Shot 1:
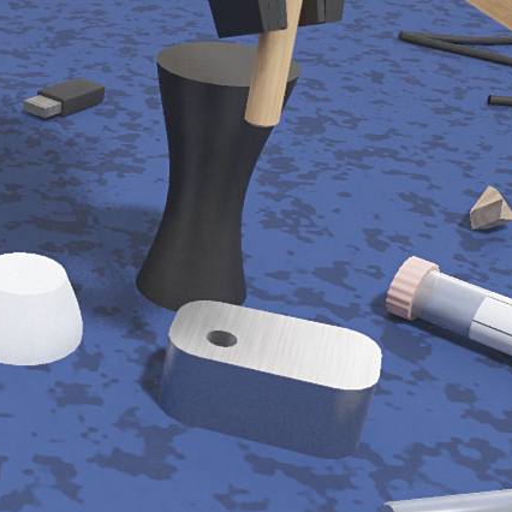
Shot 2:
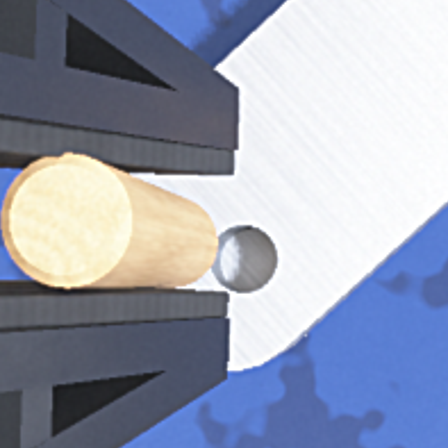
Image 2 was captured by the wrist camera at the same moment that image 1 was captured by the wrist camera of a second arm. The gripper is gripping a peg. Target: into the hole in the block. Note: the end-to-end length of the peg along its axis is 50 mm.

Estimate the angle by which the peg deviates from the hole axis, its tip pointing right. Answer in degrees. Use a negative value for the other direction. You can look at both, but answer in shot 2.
+0.3
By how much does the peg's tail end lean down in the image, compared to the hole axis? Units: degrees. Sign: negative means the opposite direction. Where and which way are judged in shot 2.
+0.3
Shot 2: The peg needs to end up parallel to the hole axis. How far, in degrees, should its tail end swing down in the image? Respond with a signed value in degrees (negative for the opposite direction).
-0.3
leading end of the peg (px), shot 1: x=261, y=122
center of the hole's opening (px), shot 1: x=221, y=338
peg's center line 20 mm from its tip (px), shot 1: x=275, y=42
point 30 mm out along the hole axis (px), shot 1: x=239, y=244
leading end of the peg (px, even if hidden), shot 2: x=173, y=242
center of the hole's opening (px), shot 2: x=243, y=259
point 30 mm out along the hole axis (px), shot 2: x=219, y=252
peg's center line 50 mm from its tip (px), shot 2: x=64, y=220
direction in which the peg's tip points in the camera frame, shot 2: [0.11, -0.01, 0.99]
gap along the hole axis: 64.0 mm
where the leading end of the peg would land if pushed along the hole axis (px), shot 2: x=239, y=258
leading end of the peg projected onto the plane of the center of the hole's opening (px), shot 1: x=220, y=337
